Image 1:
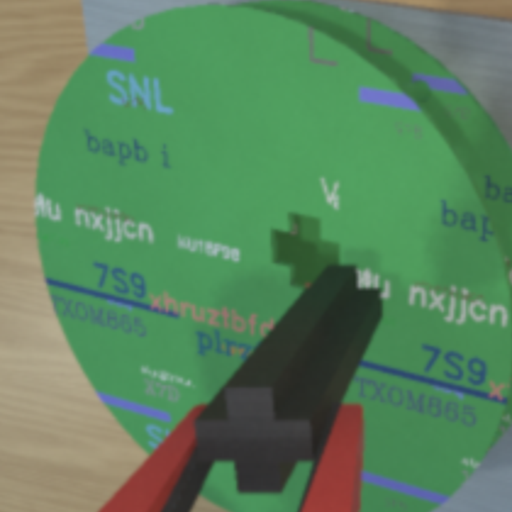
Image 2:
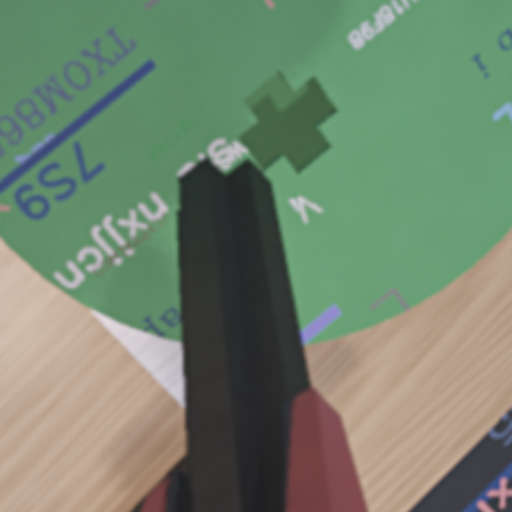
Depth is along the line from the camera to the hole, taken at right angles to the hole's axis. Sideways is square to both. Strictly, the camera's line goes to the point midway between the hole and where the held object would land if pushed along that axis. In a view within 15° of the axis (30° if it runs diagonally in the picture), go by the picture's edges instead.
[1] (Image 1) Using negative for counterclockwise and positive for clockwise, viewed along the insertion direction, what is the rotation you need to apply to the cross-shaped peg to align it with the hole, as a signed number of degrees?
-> +6°
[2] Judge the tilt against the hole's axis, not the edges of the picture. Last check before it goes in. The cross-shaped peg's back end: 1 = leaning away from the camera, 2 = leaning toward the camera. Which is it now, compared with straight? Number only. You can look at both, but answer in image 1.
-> 2
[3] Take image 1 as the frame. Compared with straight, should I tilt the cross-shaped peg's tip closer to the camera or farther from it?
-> Closer to the camera.
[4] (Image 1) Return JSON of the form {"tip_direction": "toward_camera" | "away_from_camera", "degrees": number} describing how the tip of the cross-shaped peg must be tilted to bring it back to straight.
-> {"tip_direction": "toward_camera", "degrees": 20}
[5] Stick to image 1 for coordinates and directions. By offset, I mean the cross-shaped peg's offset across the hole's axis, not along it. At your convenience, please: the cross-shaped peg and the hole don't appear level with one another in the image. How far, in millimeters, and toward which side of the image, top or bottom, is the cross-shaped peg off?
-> Toward the bottom, 13.4 mm
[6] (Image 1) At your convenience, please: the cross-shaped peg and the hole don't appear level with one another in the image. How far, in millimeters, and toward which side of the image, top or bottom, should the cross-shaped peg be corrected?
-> Toward the top, 13.4 mm
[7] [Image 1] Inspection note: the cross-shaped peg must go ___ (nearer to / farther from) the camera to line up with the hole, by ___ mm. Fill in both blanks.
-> Farther from, 13.2 mm
